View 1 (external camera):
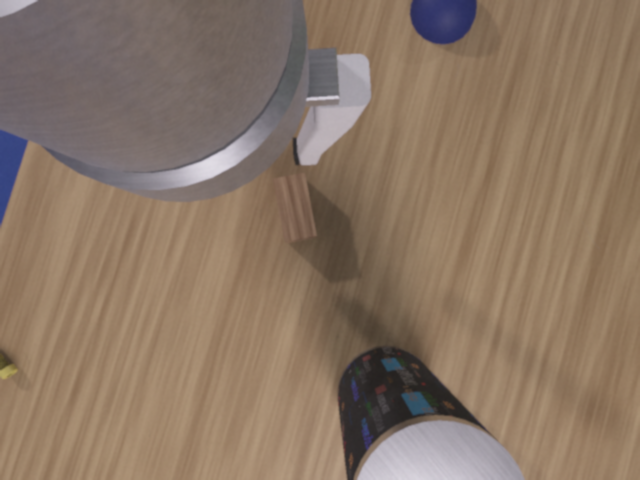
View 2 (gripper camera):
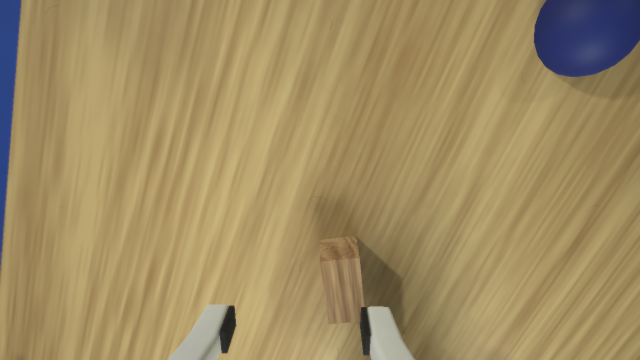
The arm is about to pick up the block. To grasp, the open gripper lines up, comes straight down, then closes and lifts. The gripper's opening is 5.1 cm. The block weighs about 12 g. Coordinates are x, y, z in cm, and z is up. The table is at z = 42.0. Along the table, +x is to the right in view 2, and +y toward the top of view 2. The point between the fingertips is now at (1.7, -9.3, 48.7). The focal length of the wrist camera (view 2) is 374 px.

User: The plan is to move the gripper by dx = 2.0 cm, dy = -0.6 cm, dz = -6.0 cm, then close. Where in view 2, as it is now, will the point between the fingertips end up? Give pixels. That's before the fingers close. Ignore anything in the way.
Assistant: (340, 251)

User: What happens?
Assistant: It's held firmly, and lifts cleanly.

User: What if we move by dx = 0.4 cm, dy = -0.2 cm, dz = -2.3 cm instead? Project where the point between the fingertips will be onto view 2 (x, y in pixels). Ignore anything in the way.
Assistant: (310, 285)

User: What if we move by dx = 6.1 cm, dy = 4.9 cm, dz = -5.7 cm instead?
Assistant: (424, 160)

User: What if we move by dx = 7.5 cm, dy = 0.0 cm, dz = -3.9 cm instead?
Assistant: (451, 263)
